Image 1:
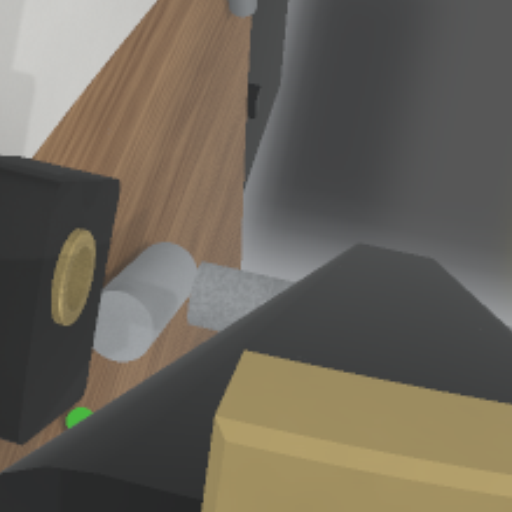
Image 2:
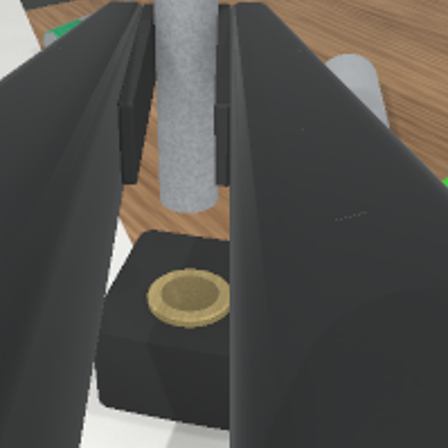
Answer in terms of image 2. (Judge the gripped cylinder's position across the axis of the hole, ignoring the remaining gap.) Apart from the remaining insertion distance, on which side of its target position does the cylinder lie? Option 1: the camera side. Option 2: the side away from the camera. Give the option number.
2
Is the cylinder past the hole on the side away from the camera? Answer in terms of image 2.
Yes
